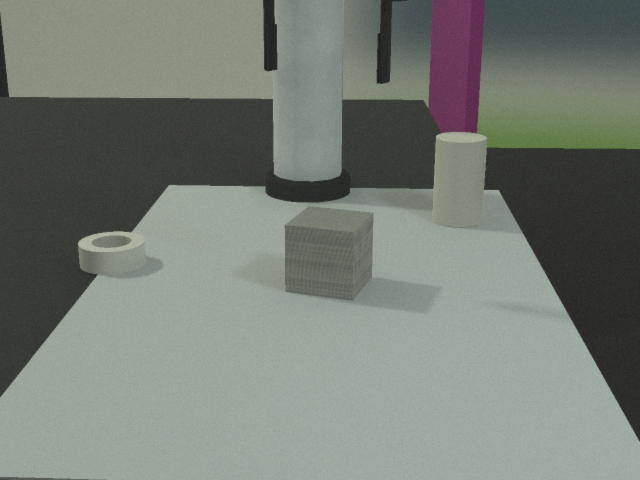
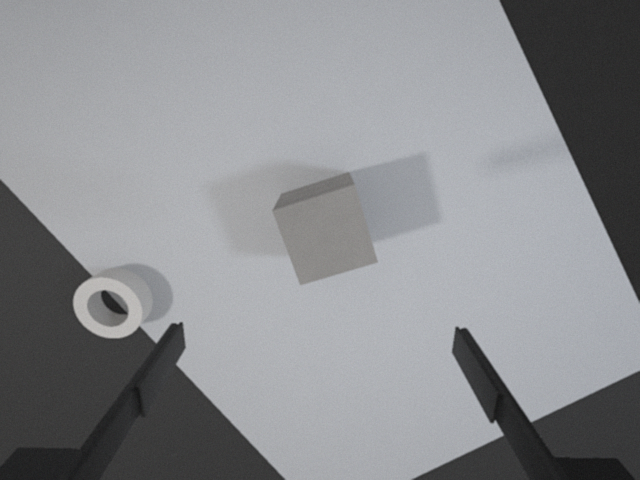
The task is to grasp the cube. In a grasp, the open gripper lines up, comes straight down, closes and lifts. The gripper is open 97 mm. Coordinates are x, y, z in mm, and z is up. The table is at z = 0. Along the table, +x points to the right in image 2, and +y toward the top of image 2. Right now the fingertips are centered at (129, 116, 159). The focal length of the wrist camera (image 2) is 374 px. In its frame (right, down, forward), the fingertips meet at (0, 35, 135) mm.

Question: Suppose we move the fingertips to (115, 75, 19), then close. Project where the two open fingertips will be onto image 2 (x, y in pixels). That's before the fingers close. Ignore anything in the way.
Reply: (238, 277) and (367, 279)

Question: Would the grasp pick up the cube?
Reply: No.
